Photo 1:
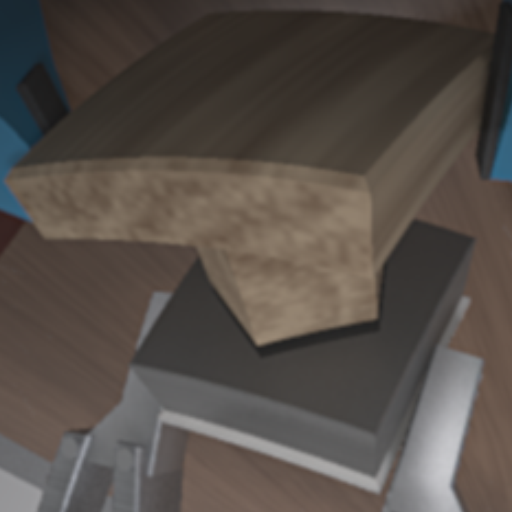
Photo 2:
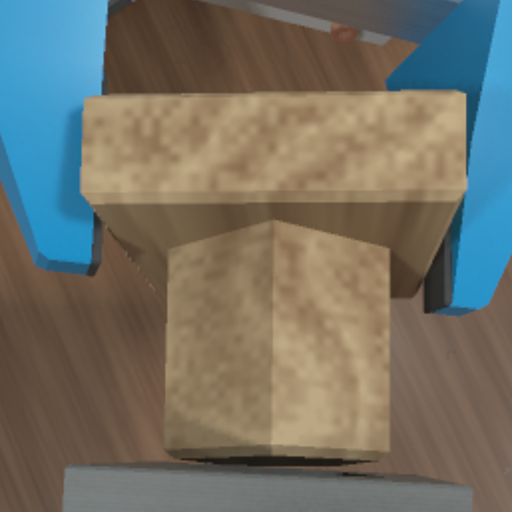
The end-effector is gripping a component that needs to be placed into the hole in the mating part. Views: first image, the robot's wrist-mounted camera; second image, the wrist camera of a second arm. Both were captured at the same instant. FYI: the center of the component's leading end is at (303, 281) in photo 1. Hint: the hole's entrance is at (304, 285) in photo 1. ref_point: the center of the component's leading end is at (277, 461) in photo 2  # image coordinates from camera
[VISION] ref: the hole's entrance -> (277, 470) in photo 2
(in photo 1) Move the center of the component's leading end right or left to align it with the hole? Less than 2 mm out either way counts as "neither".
neither

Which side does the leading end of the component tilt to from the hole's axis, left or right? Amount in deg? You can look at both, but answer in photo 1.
0.0°

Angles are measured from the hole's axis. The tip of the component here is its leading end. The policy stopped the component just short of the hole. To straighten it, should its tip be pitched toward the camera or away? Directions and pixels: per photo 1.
Its tip should be pitched away from the camera.
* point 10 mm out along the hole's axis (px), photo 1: (298, 247)
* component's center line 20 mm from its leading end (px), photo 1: (287, 193)
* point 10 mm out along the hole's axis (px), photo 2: (280, 399)
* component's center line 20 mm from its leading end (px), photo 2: (279, 320)
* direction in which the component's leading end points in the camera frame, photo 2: [-0.01, 1.00, -0.09]
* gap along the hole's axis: 1.2 mm
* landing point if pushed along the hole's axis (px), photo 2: (277, 470)
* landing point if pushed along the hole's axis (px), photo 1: (304, 285)
